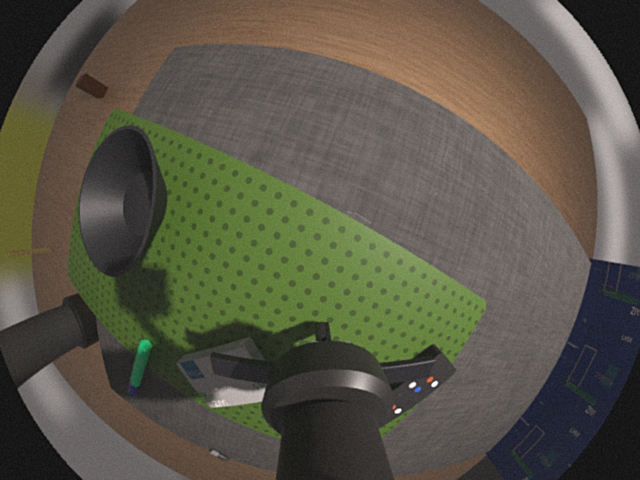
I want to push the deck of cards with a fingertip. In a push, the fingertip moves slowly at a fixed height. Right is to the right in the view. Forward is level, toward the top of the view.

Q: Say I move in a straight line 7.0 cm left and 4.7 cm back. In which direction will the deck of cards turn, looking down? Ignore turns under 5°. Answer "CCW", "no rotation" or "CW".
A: no rotation

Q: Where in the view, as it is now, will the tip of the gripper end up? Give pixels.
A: [246, 368]

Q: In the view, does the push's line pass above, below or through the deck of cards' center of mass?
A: Through it

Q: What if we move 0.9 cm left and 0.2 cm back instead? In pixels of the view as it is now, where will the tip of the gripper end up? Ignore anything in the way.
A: [311, 330]
